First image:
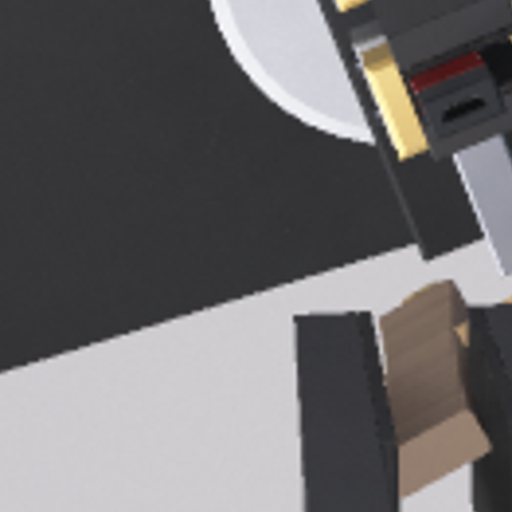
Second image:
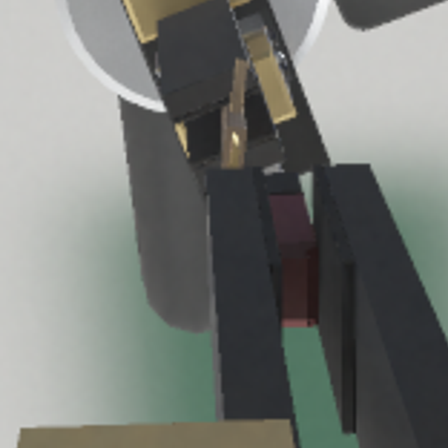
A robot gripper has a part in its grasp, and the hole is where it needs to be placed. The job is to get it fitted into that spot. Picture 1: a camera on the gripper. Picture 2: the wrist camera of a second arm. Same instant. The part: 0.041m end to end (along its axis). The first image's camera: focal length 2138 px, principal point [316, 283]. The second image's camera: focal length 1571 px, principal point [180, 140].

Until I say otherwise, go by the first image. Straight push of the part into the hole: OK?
Not yet. Tilt the part's back end 3° right, pivoting on its leading end. Twist it 8° clockwise, as seen from its back end. Move the part 8 mm right and 6 mm up in the image. Then slide it straight in.
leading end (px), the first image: [421, 295]
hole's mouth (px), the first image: [463, 108]
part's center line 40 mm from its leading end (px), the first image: [433, 448]
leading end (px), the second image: [234, 159]
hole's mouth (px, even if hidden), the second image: [277, 209]
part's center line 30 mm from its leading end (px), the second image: [232, 116]
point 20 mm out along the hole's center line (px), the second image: [266, 158]
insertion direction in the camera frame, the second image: [0.00, 0.26, -0.97]
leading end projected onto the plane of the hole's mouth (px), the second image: [254, 298]
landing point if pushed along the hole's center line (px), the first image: [386, 166]
